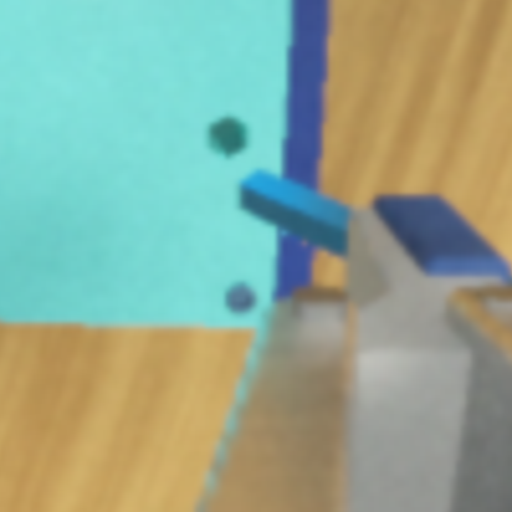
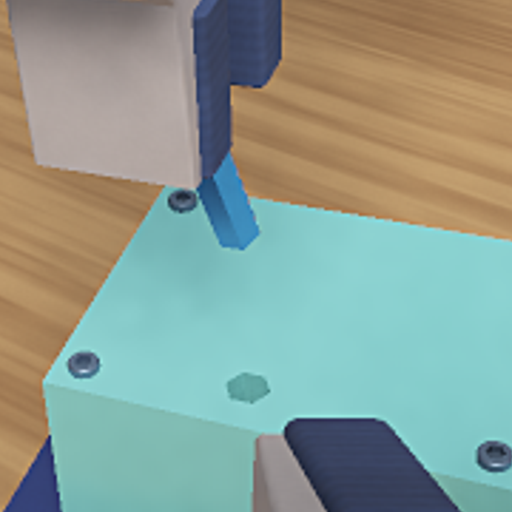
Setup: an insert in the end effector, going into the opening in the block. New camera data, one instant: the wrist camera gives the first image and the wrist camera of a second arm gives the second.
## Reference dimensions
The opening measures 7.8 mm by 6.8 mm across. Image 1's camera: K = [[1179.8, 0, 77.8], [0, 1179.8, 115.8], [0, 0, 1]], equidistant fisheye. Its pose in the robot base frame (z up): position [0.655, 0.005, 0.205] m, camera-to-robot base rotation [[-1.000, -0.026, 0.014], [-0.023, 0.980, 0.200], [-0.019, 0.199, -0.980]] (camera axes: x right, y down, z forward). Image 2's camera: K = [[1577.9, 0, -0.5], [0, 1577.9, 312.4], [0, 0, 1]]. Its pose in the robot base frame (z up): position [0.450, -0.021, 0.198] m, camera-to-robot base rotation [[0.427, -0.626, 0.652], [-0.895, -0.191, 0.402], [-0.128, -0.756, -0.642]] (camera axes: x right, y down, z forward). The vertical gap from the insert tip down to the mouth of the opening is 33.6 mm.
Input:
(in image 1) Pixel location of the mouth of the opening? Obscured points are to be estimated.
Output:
[227, 136]

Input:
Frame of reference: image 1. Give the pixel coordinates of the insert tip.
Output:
[255, 192]

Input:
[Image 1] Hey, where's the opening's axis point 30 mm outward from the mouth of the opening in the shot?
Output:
[249, 182]

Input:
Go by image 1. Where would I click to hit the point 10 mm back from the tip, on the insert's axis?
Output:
[297, 211]

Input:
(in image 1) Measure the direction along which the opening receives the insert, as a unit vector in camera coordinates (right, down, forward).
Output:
[0.02, -0.20, 0.98]

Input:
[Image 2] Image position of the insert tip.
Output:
[237, 230]

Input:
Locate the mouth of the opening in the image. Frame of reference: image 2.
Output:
[247, 387]

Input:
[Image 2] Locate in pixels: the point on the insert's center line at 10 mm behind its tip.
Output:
[225, 201]

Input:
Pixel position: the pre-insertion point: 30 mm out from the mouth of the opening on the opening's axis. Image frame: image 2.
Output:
[242, 248]

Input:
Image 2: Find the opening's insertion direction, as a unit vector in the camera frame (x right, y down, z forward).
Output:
[0.13, 0.76, 0.64]

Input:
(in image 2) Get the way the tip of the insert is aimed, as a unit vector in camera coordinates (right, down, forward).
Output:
[0.31, 0.40, 0.86]

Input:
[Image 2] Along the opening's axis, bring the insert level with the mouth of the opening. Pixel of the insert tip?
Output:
[244, 388]

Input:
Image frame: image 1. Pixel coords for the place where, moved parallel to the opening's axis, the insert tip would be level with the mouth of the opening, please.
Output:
[230, 139]

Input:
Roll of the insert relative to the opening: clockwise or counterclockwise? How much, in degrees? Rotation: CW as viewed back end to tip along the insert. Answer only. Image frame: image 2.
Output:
counterclockwise, 1°

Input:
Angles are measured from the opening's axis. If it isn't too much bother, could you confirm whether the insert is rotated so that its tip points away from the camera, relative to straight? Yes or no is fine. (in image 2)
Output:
Yes

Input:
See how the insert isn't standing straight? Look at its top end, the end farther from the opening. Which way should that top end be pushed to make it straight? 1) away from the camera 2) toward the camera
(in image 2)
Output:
1

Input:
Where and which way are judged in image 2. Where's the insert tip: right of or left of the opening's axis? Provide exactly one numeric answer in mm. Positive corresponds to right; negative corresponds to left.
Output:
-0.6

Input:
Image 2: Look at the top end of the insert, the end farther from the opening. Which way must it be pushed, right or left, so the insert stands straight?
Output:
Right

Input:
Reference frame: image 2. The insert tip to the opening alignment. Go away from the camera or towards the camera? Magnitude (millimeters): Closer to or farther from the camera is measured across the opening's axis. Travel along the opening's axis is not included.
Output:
away, 0.3 mm
